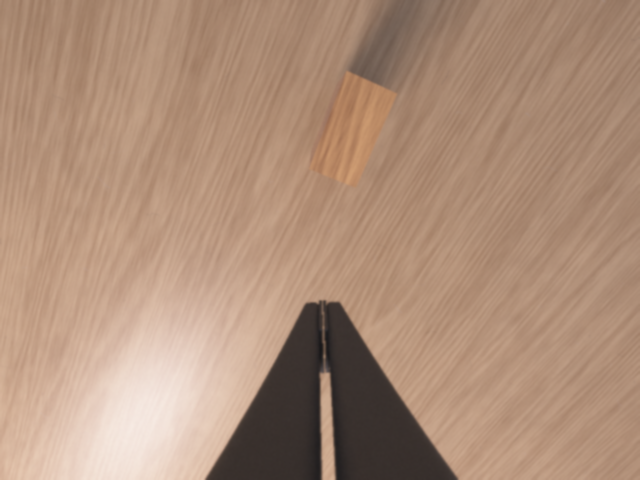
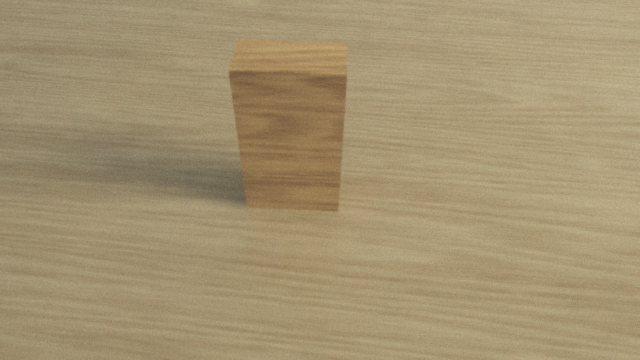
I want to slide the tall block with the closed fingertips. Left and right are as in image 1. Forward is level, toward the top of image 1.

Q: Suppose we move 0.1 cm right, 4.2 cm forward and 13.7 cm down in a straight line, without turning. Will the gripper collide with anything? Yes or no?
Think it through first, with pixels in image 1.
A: Path of the gripper's tip: (323, 320) to (320, 151)
Height above the table: 18.9 cm to 5.2 cm
After 10.0 cm, a finger hits the tall block at (320, 168).
Answer: Yes
